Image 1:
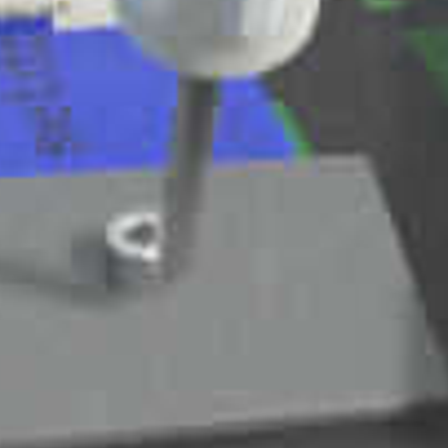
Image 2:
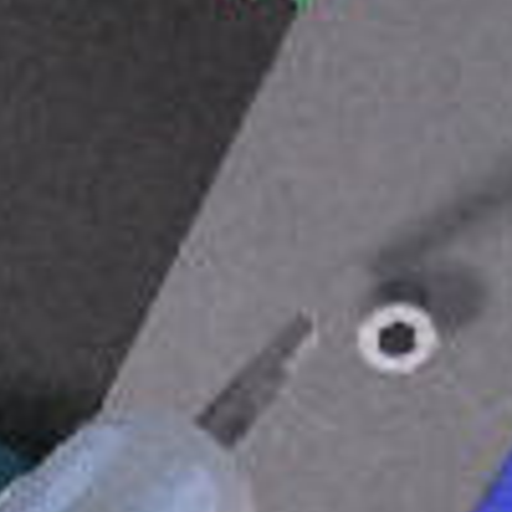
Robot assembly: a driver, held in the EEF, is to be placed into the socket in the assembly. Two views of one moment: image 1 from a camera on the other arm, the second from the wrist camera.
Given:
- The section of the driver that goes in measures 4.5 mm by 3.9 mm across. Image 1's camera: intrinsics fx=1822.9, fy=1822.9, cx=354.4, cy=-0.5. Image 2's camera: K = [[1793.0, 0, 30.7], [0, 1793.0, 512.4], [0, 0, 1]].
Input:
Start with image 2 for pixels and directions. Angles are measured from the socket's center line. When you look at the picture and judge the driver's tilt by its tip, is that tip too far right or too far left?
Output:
The tip is too far right.
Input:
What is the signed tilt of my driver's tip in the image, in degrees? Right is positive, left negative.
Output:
17.1°
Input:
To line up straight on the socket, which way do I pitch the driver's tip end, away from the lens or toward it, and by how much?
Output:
Toward the lens, 11.4°
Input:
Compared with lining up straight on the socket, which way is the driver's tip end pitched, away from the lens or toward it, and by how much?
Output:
Away from the lens, 11.4°
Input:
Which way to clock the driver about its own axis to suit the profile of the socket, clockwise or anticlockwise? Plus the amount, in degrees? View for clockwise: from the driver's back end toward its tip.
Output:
Can't tell exactly from this view: somewhere between 15.0° clockwise and 17.0° anticlockwise. I'd look again from closer, or from another side.
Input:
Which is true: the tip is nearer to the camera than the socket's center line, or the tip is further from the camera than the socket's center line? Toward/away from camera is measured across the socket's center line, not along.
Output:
Nearer
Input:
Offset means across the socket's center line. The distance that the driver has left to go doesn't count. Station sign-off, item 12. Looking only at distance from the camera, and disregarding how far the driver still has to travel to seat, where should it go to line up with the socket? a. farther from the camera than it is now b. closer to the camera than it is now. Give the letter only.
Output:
a
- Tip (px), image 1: (172, 265)
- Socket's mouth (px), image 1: (142, 231)
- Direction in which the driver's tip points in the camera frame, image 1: [-0.16, 0.63, 0.76]
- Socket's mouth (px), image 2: (398, 340)
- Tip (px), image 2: (300, 333)
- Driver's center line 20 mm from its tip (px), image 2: (246, 396)
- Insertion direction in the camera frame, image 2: [0.08, -0.55, 0.83]
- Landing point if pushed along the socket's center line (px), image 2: (299, 317)
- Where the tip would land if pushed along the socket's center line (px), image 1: (171, 292)
